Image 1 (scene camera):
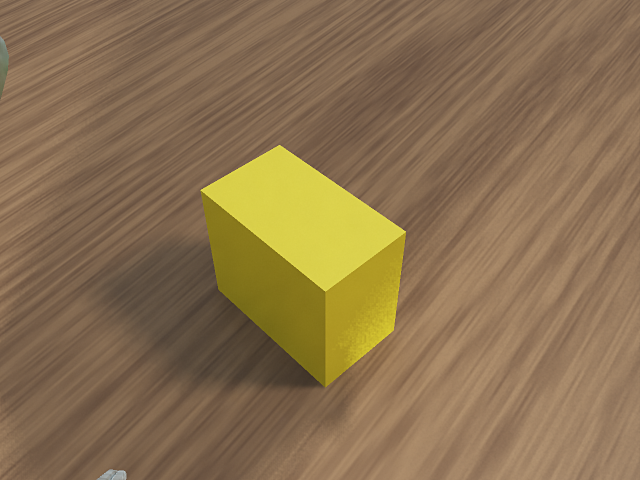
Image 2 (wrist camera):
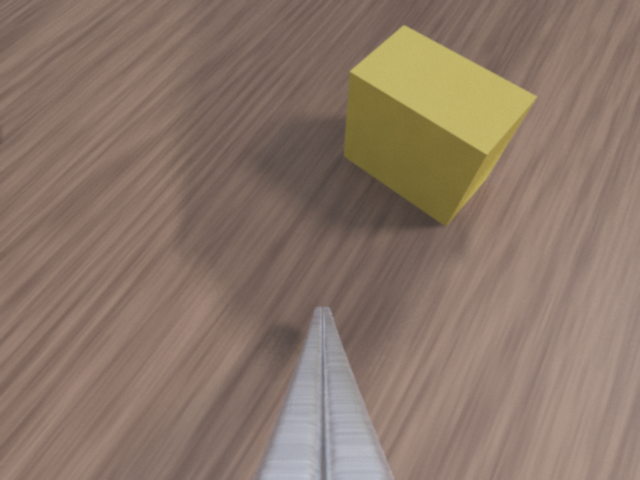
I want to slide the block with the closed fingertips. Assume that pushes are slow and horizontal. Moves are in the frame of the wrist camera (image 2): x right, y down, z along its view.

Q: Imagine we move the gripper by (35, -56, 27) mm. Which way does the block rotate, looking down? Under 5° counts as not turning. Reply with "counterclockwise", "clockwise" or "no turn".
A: no turn
